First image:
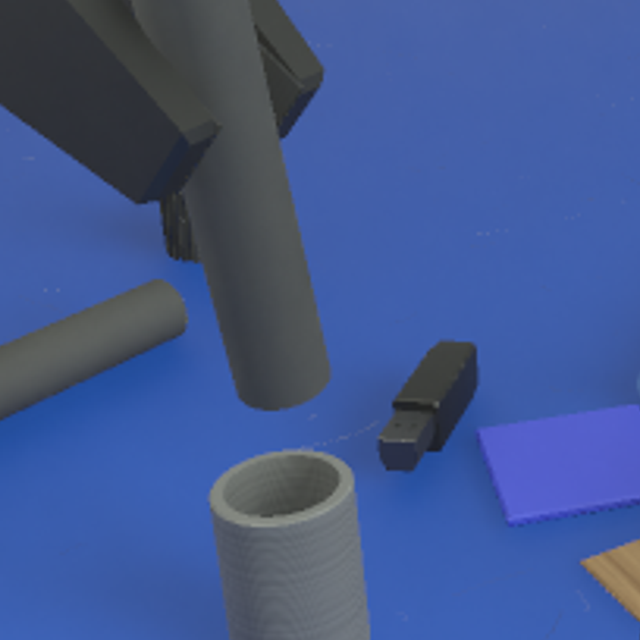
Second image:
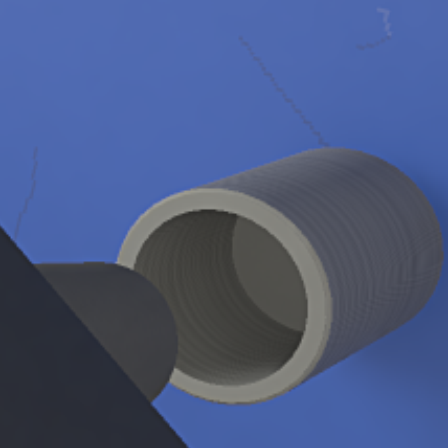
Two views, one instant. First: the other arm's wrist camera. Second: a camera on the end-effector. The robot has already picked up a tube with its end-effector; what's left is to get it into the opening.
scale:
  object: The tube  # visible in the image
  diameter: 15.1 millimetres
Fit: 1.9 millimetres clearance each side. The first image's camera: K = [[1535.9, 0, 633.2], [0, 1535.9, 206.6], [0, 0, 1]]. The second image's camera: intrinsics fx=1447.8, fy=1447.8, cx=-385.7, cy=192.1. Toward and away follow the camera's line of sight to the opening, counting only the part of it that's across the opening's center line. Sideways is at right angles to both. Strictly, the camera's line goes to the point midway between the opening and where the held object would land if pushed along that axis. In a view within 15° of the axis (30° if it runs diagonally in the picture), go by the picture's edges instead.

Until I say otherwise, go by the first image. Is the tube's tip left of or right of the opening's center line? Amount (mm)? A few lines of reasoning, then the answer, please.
Leading end at x=283, y=380, opening at x=281, y=485
Gap along the axis ≈ 19.0 mm
Pushed straight in, it lands at x=296, y=483
Its miss has a component of 14.9 px right
Scale that way ≈ 6.3 px/mm
Offset = 14.9 / 6.3 = 2.4 mm
Final answer: Right, 2.4 mm
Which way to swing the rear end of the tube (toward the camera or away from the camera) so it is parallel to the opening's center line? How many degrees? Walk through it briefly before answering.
If it were straight, the tube would be seen about 63° from end-on
It's seen about 54° from end-on
Its rear end leans 63 - 54 = 9° toward the camera, so its leading end points away from the camera
Final answer: Away, 9 deg
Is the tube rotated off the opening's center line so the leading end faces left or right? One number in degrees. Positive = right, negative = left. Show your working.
Leading end at x=283, y=380
50 mm back along its center line: x=215, y=103
If it were straight, that would be at x=246, y=78
The difference has a component of 33.5 px left
At about 7.14 px/mm, that's 33.5 / 7.14 = 4.7 mm
Its rear end leans asin(4.7 / 50) = 5° that way, so its leading end points right
Final answer: 5
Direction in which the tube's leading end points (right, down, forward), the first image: [0.07, 0.84, 0.53]
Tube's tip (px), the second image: x=101, y=339
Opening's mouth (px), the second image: x=215, y=298
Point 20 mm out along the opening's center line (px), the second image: x=118, y=341
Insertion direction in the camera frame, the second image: [0.74, -0.16, 0.66]
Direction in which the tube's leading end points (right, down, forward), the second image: [0.70, 0.02, 0.71]
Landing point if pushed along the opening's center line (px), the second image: x=193, y=299
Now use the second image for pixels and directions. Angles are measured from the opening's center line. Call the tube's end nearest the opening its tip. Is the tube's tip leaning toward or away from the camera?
It's leaning away from the camera.
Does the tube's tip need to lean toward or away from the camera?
It needs to lean toward the camera.
